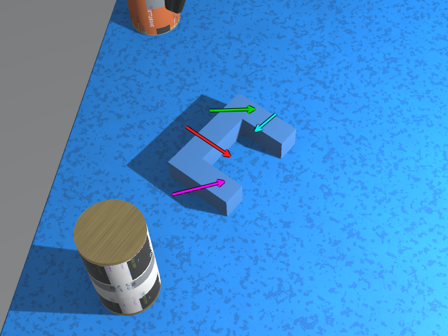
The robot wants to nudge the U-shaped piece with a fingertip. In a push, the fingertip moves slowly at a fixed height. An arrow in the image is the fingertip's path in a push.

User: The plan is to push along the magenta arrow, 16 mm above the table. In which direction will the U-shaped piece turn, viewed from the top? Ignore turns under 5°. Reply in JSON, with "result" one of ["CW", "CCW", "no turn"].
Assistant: {"result": "CCW"}
